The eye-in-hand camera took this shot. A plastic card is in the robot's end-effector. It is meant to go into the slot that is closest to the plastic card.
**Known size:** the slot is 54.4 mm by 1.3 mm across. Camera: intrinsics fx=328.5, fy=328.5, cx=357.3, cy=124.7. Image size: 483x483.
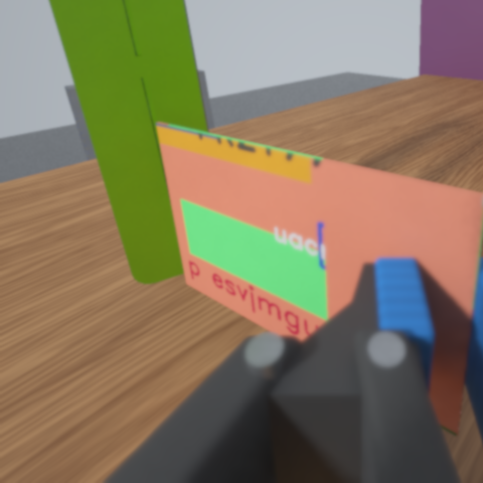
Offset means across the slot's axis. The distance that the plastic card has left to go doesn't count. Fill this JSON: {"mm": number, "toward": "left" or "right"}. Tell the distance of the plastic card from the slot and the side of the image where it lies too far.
{"mm": 2.5, "toward": "right"}
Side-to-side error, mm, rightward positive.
2.5 mm
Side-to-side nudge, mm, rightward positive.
-2.5 mm
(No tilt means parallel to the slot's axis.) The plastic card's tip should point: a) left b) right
b
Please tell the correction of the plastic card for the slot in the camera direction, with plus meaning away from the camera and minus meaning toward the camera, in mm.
-11.9 mm
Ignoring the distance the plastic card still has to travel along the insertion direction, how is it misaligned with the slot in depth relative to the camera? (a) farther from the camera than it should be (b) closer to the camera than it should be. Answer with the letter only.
a
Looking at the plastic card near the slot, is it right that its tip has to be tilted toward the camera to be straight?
Yes
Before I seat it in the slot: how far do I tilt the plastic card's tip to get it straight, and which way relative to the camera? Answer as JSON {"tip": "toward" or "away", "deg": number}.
{"tip": "toward", "deg": 7}
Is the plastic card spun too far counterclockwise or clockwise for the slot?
Clockwise
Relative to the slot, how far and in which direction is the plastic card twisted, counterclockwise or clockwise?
It's twisted 2° clockwise.
